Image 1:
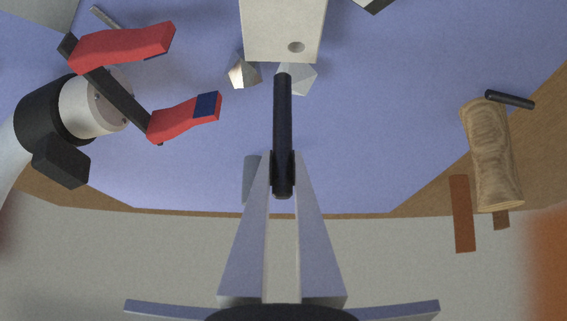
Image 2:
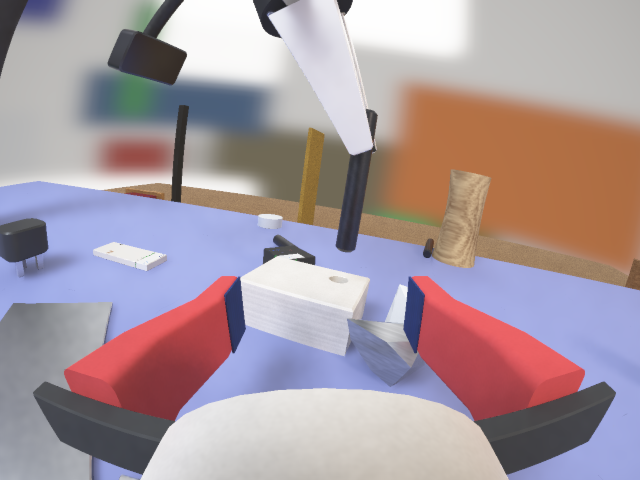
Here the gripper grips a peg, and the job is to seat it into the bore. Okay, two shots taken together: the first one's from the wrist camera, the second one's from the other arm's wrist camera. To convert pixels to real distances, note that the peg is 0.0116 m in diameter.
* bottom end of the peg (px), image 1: (282,75)
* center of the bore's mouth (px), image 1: (296,47)
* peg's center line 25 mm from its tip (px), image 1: (282,109)
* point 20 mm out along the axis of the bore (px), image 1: (296,71)
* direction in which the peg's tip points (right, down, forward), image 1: [0.00, -0.94, 0.33]
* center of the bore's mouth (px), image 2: (338,279)
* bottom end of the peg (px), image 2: (344,250)
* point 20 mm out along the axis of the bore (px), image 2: (343,248)
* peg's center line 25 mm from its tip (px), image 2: (352,207)
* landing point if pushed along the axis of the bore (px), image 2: (339,285)
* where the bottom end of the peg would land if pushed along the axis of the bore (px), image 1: (283,49)
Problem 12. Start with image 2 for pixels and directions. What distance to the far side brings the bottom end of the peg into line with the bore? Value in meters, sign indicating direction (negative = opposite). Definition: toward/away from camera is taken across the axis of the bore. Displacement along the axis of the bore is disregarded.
0.0093
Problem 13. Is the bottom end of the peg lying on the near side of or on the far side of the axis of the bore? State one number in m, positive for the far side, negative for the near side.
-0.0093
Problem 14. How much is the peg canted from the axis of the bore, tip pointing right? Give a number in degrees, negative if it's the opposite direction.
-1.0
